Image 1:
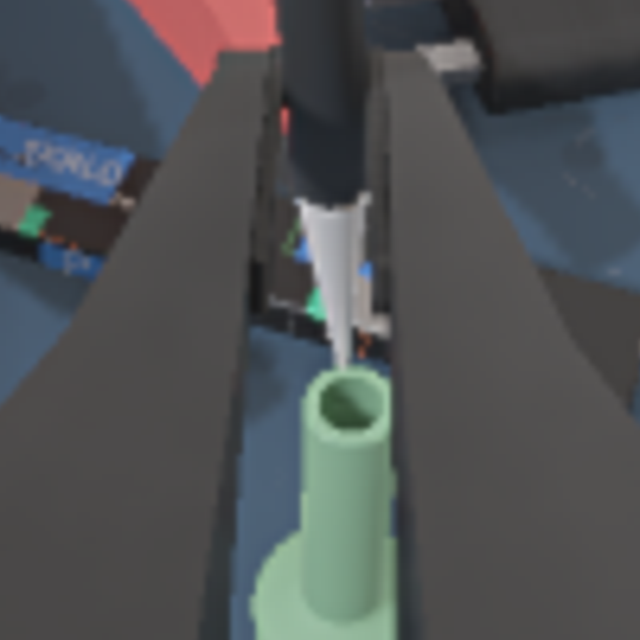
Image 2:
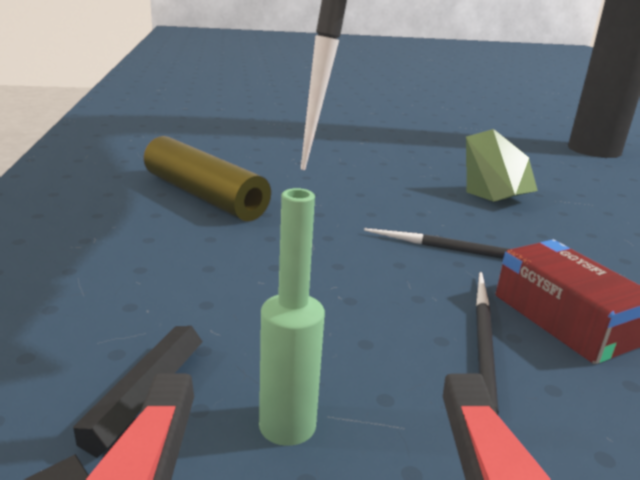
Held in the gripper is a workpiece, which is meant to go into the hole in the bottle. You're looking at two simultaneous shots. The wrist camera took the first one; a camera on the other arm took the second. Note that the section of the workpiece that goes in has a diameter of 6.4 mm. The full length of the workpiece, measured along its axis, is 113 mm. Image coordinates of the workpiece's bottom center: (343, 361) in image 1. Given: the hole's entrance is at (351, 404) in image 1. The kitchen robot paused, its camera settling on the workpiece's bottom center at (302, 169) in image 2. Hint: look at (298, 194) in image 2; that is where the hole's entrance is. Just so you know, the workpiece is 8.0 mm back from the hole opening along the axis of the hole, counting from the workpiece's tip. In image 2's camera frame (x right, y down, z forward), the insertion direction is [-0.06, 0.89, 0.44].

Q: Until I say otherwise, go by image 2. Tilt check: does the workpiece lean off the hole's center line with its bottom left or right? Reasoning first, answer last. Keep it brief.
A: Bottom at (302, 169)
30 mm back along its center line: (322, 63)
If it were straight, that would be at (308, 62)
The difference has a component of 14.7 px right
At about 3.68 px/mm, that's 14.7 / 3.68 = 4.0 mm
Its back end leans asin(4.0 / 30) = 8° that way, so its bottom points left
So: left

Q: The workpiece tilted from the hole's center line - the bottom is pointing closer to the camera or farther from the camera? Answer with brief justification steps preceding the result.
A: Bottom at (302, 169)
30 mm back along its center line: (322, 63)
If it were straight, that would be at (308, 62)
The difference has a component of 2.3 px farther from the camera
At about 0.6 px/mm, that's 2.3 / 0.6 = 3.8 mm
Its back end leans asin(3.8 / 30) = 7° that way, so its bottom points closer to the camera
So: closer
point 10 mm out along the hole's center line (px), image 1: (354, 348)
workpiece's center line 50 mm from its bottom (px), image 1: (325, 97)
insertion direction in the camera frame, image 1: [-0.04, 0.71, 0.70]
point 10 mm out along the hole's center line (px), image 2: (299, 162)
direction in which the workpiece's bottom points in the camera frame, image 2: [-0.19, 0.93, 0.32]
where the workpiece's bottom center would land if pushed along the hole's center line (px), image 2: (301, 194)
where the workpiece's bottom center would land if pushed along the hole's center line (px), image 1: (341, 406)

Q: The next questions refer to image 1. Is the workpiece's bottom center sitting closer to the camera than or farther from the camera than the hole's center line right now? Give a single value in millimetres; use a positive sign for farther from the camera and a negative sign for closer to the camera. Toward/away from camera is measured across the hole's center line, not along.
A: -0.3
